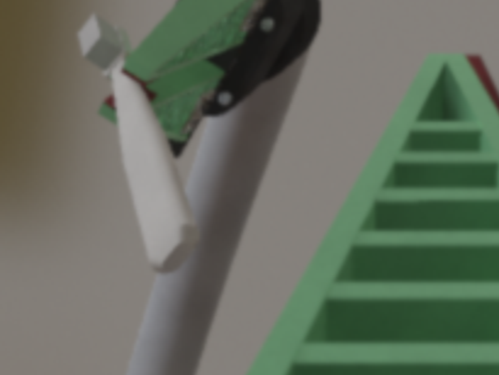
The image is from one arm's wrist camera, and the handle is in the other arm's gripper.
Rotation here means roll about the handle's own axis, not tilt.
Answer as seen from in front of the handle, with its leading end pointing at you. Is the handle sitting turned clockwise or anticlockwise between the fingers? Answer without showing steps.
Clockwise

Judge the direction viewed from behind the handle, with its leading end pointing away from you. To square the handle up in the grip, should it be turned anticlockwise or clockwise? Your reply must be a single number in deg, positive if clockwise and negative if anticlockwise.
10

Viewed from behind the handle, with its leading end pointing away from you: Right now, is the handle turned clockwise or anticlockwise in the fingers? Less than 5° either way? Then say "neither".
Anticlockwise

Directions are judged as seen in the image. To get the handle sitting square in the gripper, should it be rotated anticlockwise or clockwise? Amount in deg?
10° anticlockwise
